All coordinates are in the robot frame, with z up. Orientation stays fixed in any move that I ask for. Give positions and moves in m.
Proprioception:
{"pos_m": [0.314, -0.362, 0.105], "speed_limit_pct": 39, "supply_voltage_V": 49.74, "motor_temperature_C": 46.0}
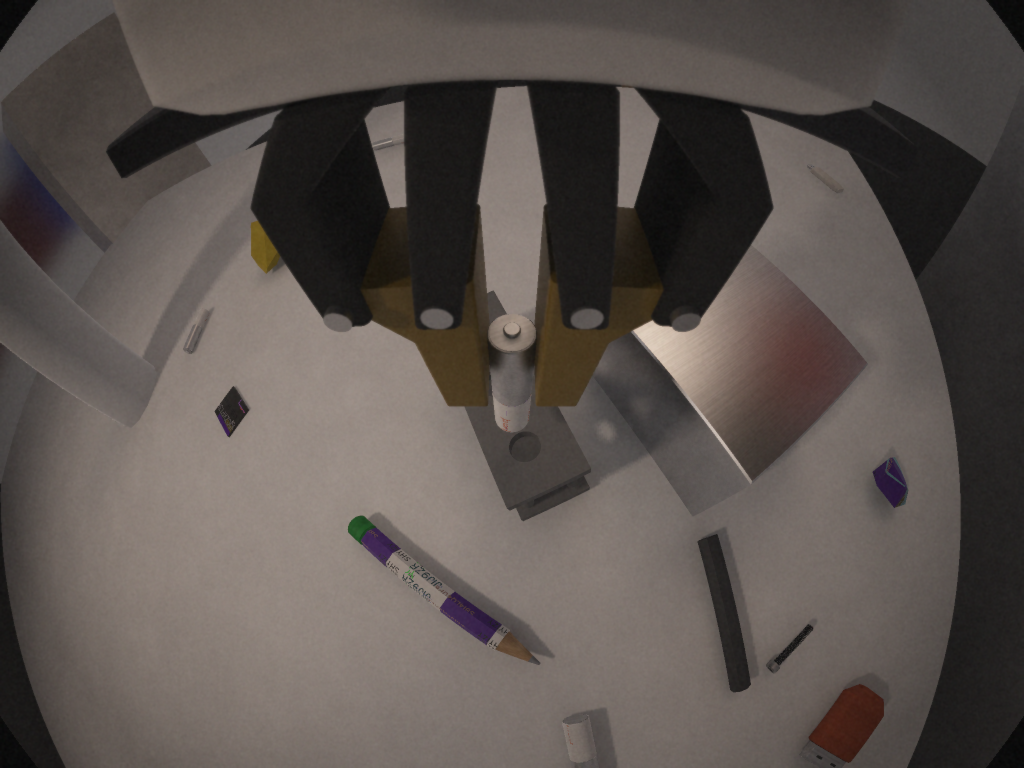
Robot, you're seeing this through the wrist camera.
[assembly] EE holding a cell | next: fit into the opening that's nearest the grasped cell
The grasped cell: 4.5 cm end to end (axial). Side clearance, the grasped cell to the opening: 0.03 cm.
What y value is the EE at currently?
-0.362 m
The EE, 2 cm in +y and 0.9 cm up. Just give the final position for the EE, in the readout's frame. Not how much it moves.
[0.314, -0.342, 0.114]
